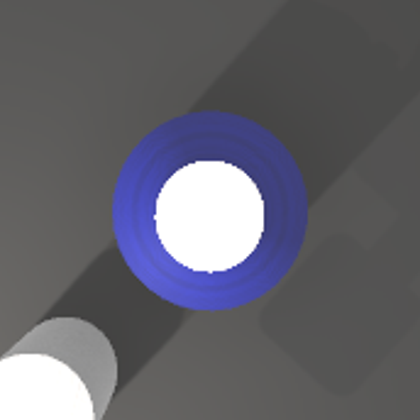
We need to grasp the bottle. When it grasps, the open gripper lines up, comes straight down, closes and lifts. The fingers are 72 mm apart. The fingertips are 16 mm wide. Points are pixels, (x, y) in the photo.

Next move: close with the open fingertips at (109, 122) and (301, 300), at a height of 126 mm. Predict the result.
It's held firmly, and lifts cleanly.
